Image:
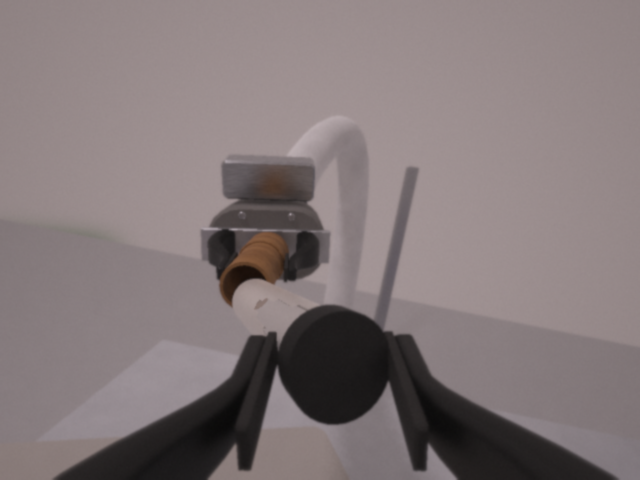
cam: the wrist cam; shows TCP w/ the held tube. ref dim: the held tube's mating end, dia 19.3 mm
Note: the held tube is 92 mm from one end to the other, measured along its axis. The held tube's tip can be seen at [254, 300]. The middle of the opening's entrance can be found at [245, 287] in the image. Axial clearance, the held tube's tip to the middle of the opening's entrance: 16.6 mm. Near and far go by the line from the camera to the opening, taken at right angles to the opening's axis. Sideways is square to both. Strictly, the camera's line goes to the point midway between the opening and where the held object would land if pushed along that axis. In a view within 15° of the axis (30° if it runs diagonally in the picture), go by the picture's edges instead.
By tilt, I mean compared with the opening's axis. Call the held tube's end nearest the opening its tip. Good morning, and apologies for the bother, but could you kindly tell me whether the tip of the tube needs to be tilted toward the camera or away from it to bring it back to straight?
Toward
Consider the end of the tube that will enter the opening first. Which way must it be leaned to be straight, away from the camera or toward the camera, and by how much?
Toward the camera, 21.8°
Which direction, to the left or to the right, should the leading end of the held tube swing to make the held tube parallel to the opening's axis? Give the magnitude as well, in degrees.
12.8 deg right
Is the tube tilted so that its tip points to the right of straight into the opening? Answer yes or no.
no
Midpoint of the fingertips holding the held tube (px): [330, 346]
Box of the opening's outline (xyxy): [222, 265, 267, 308]
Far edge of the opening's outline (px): [234, 305]
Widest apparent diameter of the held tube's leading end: 41 px
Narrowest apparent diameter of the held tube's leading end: 39 px
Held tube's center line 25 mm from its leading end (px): [267, 310]
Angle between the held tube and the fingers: 25.1 deg
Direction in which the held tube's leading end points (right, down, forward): [-0.36, 0.00, 0.93]
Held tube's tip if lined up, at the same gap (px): [236, 299]
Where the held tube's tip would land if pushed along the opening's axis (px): [261, 288]
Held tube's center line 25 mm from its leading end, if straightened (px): [241, 325]
